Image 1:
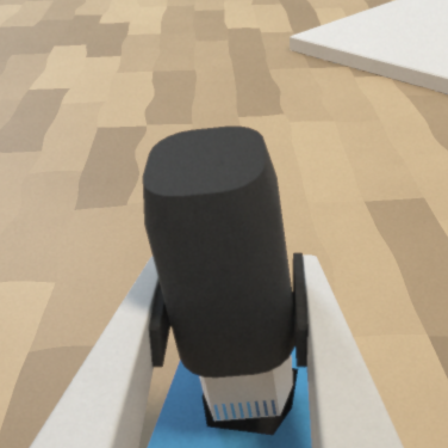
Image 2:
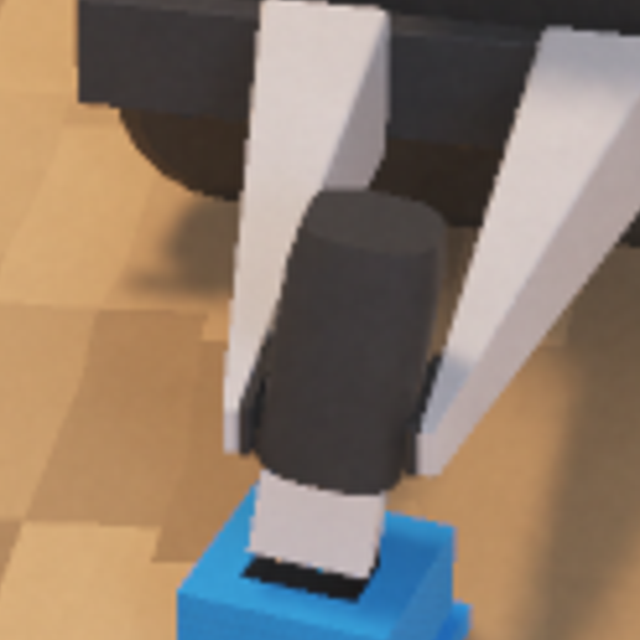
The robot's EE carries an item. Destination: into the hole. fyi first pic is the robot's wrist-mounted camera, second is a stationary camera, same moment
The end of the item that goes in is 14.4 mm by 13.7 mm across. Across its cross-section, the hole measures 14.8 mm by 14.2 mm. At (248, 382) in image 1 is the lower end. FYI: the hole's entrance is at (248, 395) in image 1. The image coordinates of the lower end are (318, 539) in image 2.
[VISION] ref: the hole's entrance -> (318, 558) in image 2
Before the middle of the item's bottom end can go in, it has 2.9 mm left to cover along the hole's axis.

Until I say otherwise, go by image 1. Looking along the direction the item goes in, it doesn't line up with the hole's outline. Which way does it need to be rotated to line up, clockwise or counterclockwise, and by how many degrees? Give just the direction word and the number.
clockwise 9
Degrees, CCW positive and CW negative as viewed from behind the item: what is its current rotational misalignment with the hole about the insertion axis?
9°
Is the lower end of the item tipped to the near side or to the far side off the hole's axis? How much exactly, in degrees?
5° to the far side
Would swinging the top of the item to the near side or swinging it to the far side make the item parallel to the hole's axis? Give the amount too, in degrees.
5° to the far side
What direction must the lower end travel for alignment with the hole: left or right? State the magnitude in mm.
0.0 mm
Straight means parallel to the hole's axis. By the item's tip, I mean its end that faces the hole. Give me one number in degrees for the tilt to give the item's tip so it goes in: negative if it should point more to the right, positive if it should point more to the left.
+7°
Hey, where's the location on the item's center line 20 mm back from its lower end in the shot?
(230, 289)
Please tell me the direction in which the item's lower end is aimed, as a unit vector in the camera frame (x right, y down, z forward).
[0.12, 0.86, 0.51]
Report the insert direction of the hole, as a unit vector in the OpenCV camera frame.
[0.00, 0.90, 0.43]
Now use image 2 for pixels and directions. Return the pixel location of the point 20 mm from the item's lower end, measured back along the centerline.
(343, 394)
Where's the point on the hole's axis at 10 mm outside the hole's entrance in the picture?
(319, 489)
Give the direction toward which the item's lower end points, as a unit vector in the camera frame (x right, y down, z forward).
[-0.16, 0.87, 0.47]
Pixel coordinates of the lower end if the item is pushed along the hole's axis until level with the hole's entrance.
(317, 558)
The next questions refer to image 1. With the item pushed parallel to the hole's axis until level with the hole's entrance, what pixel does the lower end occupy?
(248, 395)
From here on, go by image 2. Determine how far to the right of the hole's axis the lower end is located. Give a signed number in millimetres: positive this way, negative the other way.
-0.1
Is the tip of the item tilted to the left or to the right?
The tip is tilted to the left.
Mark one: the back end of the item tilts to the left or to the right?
right
